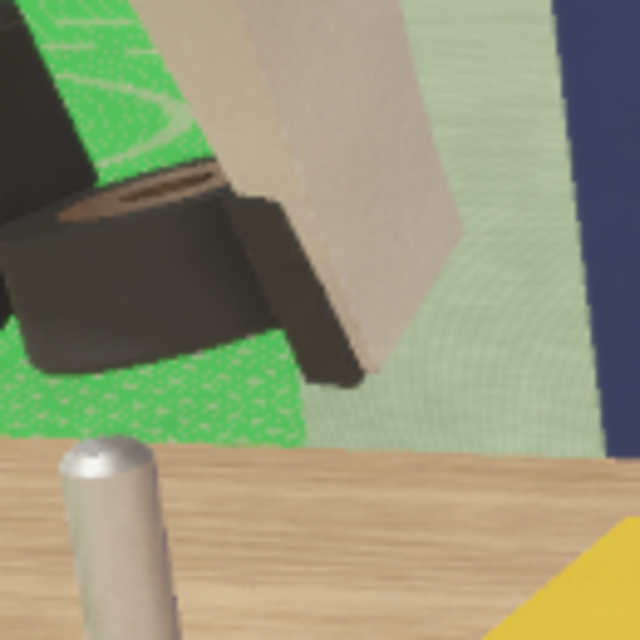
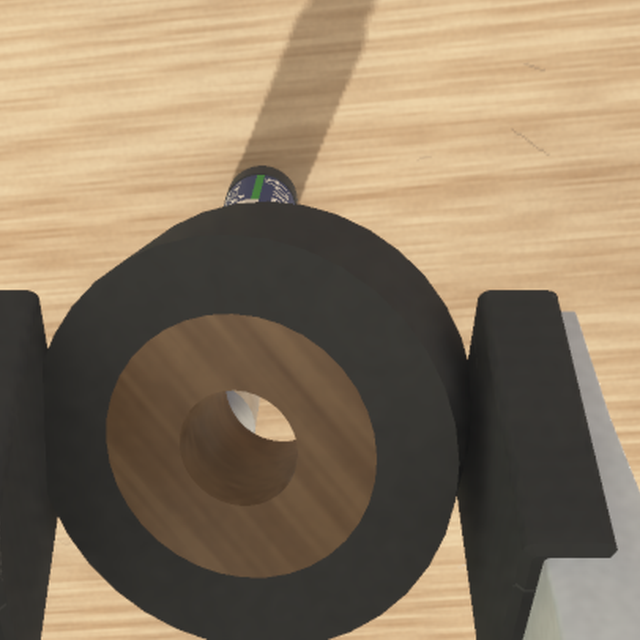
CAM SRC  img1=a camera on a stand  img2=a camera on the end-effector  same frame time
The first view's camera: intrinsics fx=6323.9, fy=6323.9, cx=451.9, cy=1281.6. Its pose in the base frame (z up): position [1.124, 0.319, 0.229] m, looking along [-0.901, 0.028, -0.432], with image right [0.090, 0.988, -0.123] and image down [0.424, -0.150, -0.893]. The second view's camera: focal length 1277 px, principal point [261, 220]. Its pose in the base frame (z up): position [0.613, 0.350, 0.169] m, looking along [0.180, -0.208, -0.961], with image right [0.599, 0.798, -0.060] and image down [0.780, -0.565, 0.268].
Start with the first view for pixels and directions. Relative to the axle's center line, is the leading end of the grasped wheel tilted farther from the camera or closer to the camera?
Closer

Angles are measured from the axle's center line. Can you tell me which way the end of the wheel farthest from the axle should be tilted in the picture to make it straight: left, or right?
Right

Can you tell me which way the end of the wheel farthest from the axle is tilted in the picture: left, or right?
Left

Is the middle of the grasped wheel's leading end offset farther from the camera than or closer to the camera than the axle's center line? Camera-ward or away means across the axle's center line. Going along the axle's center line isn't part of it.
Farther
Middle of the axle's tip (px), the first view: [104, 445]
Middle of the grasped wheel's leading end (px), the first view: [204, 325]
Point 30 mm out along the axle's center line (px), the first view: [47, 75]
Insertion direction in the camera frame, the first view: [0.12, 0.89, 0.43]
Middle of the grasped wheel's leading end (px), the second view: [278, 390]
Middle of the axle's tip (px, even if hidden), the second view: [206, 433]
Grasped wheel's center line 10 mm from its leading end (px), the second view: [242, 441]
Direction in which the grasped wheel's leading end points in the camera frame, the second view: [0.24, -0.21, 0.95]
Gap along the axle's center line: 7.9 mm
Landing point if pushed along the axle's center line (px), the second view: [282, 350]
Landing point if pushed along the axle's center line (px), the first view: [218, 420]
